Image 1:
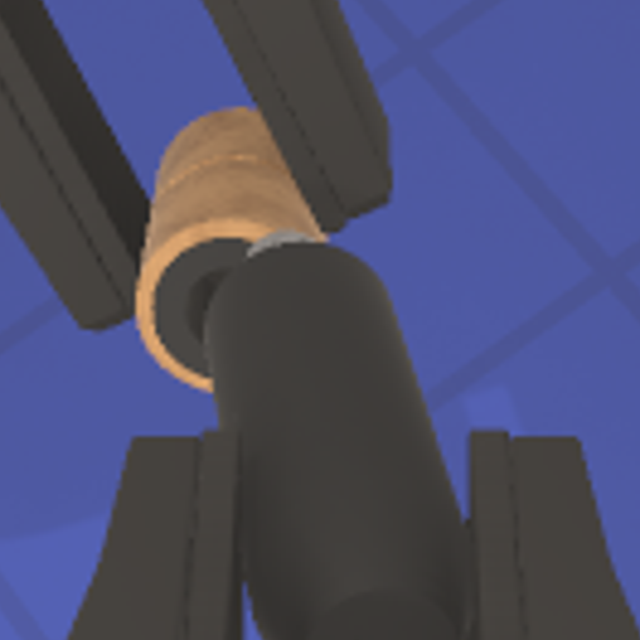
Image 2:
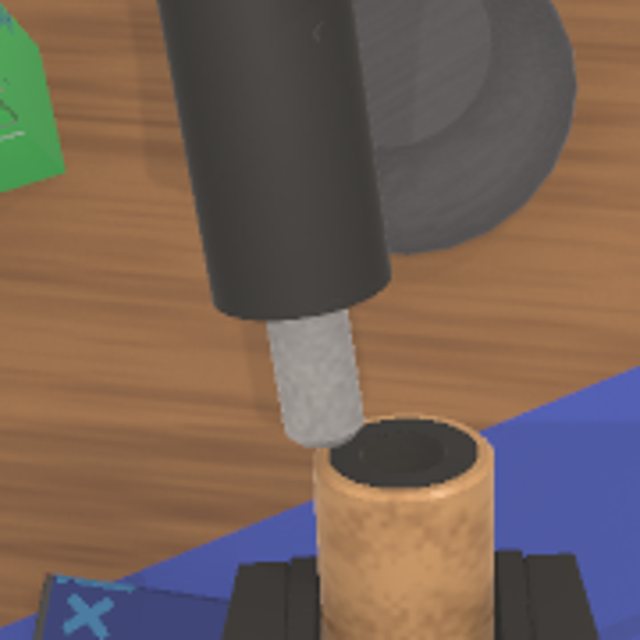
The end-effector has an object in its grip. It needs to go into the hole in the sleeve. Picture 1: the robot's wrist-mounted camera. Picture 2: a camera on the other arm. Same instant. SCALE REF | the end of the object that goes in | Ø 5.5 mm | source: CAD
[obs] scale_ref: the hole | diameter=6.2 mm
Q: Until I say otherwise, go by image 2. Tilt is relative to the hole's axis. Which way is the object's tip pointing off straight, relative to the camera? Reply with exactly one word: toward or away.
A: toward

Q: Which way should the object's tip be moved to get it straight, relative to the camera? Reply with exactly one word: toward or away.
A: away

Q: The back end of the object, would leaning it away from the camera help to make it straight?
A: No

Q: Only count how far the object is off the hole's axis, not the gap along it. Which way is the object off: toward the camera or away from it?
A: Toward the camera, 2 mm.

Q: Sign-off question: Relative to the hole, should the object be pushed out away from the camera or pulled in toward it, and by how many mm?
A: Out away from the camera, 2 mm

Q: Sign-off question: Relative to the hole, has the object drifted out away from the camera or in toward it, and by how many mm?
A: In toward the camera, 2 mm

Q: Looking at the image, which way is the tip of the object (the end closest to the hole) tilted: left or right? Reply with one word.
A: right

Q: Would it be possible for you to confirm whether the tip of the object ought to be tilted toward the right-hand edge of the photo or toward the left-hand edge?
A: It ought to be tilted toward the left-hand edge.

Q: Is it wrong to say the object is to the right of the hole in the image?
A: Yes

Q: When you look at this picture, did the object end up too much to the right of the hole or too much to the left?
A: left
